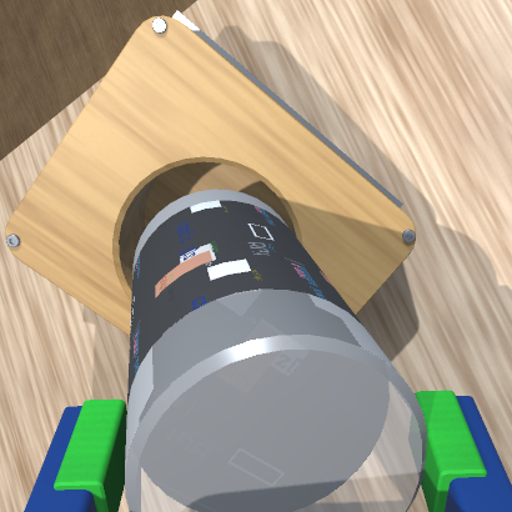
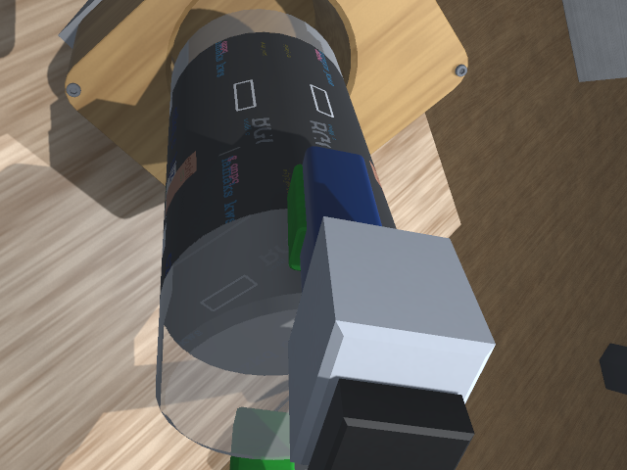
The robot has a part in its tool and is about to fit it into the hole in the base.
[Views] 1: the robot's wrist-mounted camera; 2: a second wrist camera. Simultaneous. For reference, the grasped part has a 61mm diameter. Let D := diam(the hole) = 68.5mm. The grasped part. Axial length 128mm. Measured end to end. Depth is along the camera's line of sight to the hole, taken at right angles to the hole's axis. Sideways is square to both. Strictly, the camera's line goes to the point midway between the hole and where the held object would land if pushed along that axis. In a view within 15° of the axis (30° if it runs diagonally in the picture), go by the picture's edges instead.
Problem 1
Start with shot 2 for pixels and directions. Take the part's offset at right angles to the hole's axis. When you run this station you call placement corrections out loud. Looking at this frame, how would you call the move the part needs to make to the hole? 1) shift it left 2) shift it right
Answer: 2

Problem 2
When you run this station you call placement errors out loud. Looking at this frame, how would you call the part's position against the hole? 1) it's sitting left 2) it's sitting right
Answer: 1

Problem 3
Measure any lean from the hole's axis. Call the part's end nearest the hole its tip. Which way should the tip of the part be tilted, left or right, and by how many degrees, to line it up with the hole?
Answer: Left, 8 degrees

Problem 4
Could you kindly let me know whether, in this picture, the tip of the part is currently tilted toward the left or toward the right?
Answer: The tip is tilted toward the right.

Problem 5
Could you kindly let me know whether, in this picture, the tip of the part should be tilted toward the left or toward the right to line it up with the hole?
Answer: The tip should be tilted toward the left.

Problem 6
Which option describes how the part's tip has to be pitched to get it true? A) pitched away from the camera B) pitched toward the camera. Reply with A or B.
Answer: A

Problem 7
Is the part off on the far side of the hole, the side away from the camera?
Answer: Yes
